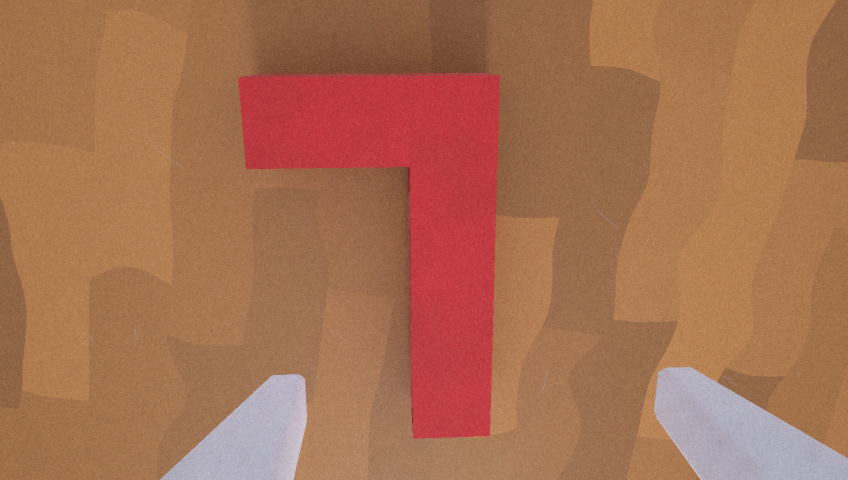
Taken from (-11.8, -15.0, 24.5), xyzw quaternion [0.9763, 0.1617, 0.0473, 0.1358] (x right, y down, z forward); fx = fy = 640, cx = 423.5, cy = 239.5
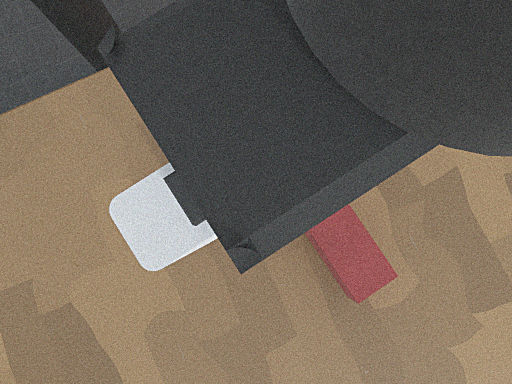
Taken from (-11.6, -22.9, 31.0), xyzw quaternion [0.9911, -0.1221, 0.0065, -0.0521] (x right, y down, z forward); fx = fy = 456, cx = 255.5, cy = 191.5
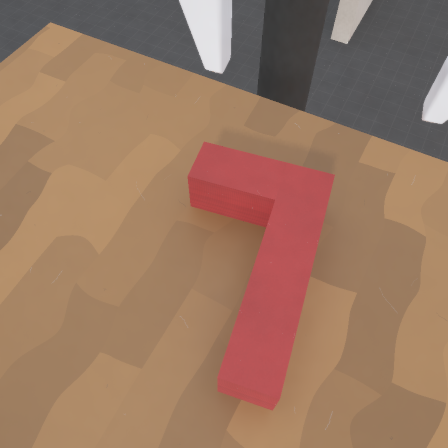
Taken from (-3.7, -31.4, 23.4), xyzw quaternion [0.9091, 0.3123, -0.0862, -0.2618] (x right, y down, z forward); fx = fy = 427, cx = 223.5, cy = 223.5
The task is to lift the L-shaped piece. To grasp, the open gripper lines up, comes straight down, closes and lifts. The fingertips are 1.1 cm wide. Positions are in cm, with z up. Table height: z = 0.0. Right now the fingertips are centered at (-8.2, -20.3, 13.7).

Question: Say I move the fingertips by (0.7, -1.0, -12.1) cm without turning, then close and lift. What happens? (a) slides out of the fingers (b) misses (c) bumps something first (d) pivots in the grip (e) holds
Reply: e
